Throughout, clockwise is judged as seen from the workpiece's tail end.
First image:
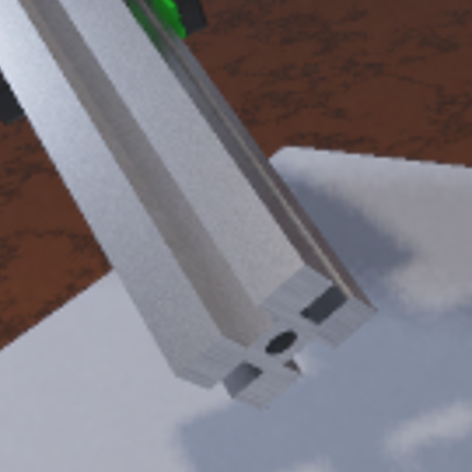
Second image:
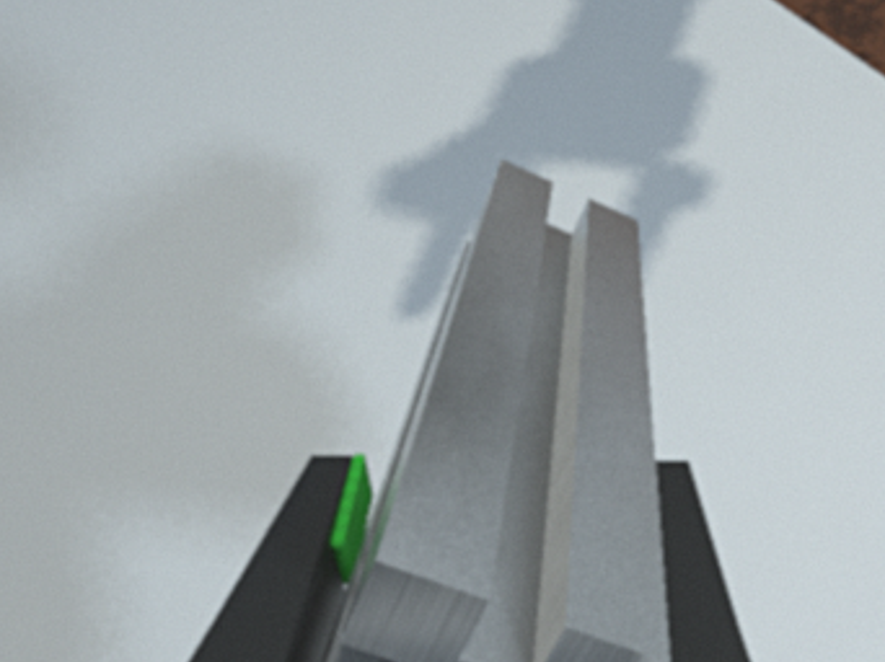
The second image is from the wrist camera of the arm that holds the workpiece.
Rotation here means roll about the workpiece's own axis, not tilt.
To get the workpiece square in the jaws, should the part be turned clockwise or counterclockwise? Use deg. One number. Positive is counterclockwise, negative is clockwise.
24

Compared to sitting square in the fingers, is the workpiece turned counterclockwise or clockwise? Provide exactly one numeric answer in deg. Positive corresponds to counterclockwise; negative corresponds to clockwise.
-24
